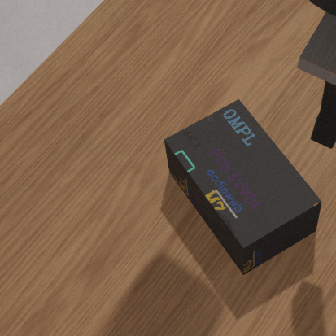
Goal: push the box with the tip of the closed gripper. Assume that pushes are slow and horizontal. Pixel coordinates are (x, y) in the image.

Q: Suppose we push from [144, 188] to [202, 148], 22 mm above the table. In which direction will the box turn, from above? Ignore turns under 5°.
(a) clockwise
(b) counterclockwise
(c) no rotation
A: a
